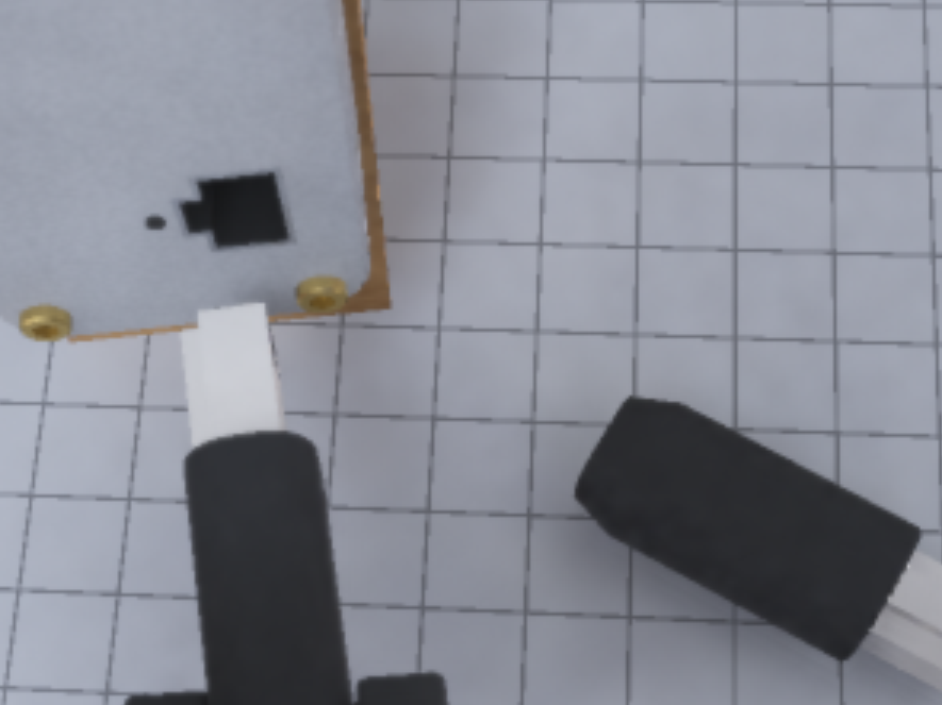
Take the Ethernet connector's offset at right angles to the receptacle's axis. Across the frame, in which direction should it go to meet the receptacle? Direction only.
right
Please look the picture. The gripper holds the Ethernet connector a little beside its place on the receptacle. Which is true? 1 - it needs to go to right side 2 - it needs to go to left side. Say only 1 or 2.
1
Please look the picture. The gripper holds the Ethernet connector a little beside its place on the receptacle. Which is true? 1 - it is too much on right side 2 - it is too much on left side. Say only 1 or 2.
2
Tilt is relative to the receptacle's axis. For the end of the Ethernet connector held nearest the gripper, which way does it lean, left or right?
right
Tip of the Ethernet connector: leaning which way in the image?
Left
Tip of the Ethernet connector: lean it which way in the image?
Right
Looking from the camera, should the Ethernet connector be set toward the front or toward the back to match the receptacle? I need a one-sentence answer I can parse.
It should be set toward the front.
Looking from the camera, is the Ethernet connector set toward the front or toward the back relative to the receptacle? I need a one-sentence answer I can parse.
It is set toward the back.
